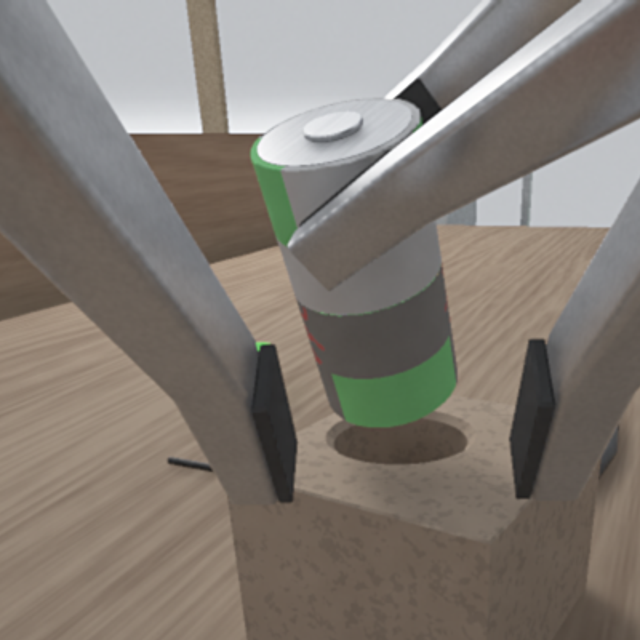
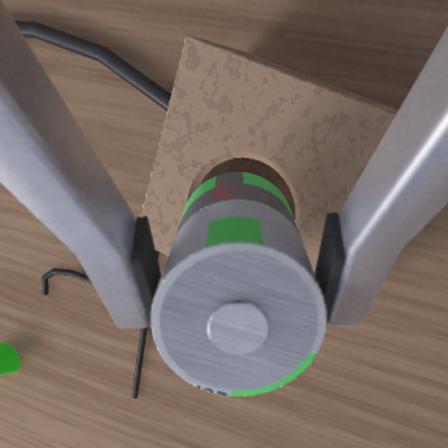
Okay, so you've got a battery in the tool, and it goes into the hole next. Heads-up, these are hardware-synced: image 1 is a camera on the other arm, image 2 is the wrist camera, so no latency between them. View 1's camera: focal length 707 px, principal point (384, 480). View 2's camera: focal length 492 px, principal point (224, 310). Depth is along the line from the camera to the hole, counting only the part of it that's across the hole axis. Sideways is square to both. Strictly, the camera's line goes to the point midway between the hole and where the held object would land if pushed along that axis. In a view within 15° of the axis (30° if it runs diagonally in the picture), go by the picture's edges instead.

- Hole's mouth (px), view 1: (400, 434)
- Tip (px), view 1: (392, 383)
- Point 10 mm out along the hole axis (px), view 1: (399, 397)
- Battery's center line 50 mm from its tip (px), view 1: (347, 187)
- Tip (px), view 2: (237, 227)
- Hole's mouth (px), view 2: (240, 214)
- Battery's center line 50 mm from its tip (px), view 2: (238, 300)
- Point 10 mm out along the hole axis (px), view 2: (229, 220)
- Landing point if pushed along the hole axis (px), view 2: (253, 218)
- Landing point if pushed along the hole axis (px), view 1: (393, 440)
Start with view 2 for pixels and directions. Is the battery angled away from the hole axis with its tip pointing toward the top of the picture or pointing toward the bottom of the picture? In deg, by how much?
Up, 15°
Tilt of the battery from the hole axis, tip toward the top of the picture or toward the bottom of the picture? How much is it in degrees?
Up, 15°
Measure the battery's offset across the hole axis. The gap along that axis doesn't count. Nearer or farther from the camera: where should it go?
farther
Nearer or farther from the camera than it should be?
nearer
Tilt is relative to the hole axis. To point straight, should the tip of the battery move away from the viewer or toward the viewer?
toward
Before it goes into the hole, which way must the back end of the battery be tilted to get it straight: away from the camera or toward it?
The back end must be tilted 16° away from the camera.
